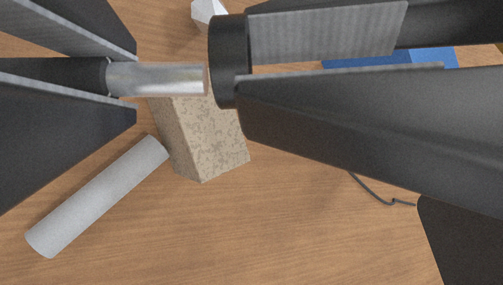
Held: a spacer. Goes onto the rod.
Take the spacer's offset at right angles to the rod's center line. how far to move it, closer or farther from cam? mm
farther, 2 mm
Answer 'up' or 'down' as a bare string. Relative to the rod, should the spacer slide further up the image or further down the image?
down
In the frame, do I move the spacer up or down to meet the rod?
down
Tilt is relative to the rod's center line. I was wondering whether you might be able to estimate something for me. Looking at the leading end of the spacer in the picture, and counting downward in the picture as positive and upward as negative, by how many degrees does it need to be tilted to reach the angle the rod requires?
-3°
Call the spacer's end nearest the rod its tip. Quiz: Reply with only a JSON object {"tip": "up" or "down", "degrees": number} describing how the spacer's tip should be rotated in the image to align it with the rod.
{"tip": "up", "degrees": 3}
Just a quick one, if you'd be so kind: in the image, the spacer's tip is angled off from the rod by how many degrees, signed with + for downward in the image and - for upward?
+3°
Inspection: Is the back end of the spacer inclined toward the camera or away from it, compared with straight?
The back end is inclined 2° toward the camera.
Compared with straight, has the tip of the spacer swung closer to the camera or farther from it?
farther
